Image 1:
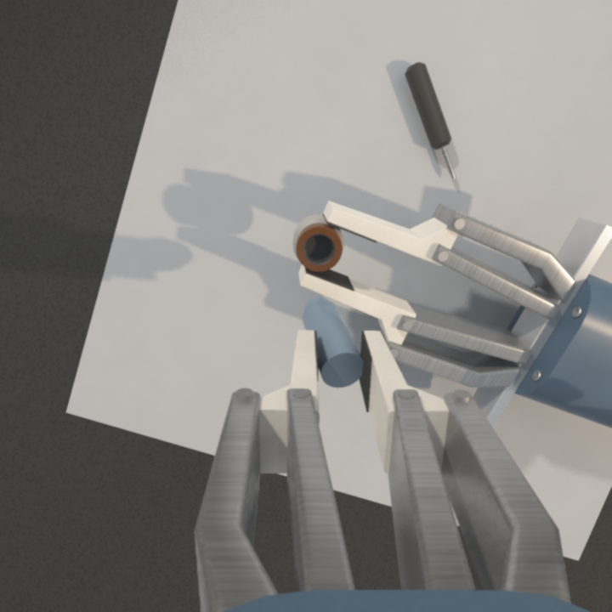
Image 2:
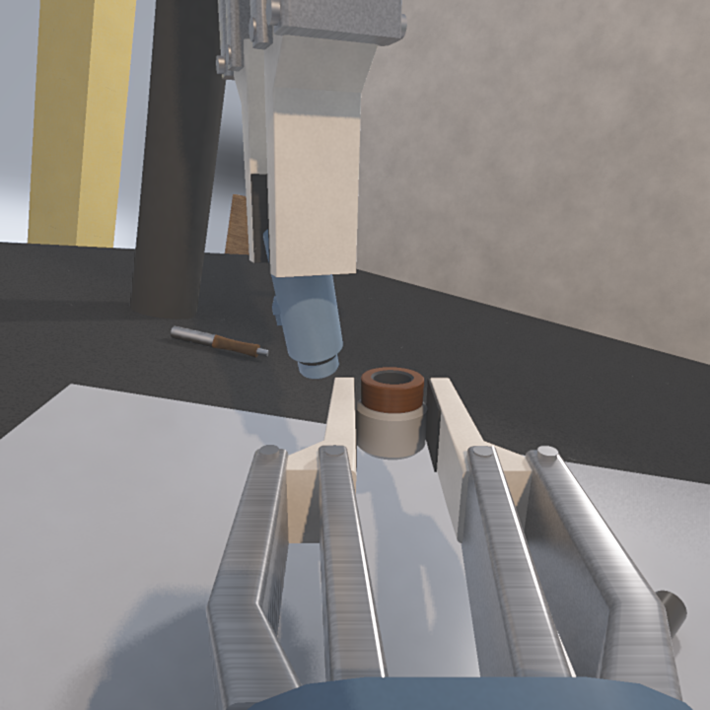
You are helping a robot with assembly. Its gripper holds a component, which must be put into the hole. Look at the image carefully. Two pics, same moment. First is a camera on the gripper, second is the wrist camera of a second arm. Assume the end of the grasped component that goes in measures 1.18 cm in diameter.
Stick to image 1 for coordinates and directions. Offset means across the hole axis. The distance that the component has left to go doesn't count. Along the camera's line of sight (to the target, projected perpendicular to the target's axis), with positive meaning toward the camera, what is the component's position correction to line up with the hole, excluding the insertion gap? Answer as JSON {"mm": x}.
{"mm": 23.8}

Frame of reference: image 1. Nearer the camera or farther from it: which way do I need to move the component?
Nearer the camera.

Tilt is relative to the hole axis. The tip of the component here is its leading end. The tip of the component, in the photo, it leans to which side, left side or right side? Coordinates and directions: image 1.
left

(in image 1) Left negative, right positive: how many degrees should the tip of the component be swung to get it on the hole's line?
9°

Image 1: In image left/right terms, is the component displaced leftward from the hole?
Yes

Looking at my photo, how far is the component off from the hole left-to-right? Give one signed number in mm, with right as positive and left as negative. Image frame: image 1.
-3.7 mm

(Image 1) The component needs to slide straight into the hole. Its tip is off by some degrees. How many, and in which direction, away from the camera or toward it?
14 degrees, toward the camera.

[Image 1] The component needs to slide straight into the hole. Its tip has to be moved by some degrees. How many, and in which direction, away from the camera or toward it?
14 degrees, away from the camera.
